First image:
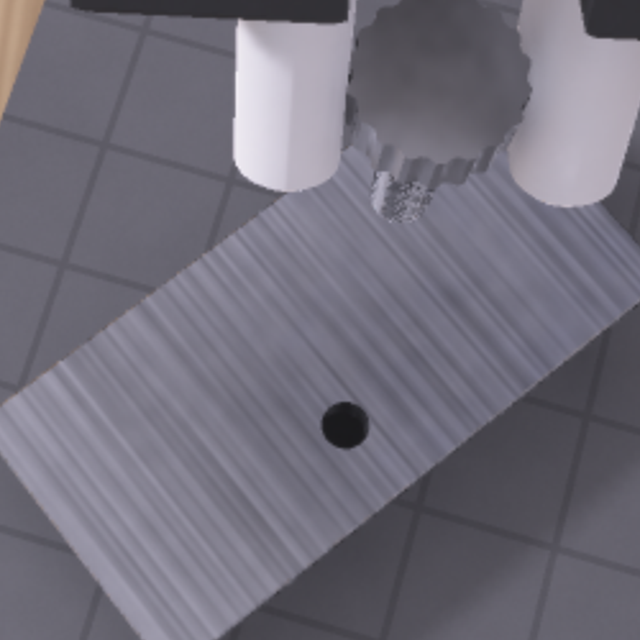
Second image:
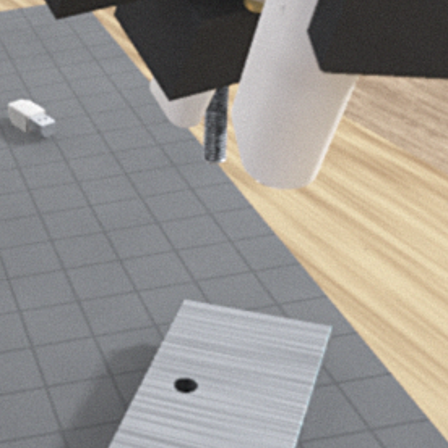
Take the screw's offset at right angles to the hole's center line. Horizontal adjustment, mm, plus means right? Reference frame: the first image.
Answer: 2 mm

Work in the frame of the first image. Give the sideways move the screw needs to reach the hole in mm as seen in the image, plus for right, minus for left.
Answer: +2 mm

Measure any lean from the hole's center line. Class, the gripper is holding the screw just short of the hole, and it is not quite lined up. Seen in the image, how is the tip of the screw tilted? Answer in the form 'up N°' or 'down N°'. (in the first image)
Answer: up 3°

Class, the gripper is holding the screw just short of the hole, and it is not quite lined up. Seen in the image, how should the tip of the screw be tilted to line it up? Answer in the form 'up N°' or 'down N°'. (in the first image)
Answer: down 3°

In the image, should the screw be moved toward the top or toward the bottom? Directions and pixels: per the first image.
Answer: Bottom

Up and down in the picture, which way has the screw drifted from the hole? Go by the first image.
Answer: Up
